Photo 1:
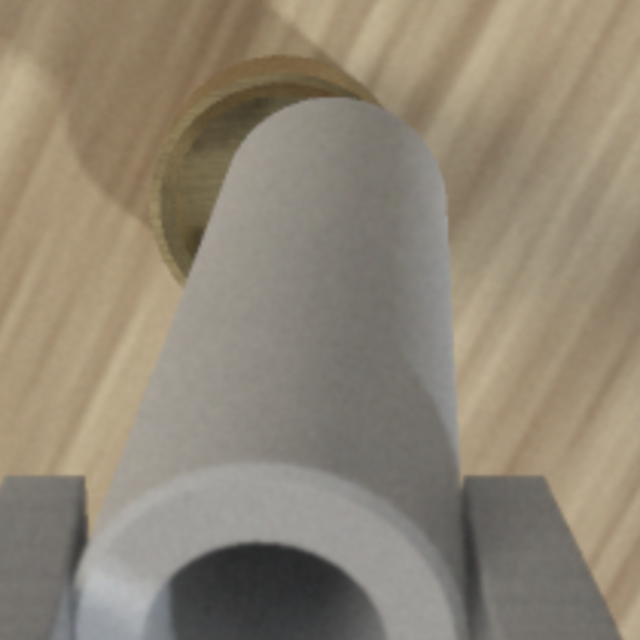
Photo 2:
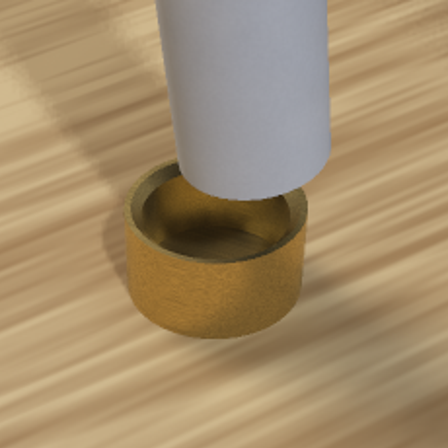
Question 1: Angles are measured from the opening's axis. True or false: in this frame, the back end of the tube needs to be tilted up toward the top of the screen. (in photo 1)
True
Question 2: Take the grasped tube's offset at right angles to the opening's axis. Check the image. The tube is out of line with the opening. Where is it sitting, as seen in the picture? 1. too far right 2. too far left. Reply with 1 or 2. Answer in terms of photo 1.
1
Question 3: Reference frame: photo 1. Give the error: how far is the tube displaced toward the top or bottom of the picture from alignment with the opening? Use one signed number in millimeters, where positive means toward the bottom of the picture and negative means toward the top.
-2.6 mm
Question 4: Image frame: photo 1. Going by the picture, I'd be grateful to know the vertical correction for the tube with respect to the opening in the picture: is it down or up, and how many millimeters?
Down, 2.6 mm
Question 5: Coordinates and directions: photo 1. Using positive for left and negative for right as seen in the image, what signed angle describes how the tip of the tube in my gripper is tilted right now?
-4.5°
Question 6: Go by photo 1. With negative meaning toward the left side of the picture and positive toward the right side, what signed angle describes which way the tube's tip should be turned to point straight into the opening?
-4.5°
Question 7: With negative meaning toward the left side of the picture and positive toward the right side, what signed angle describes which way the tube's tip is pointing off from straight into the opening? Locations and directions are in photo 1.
+4.5°
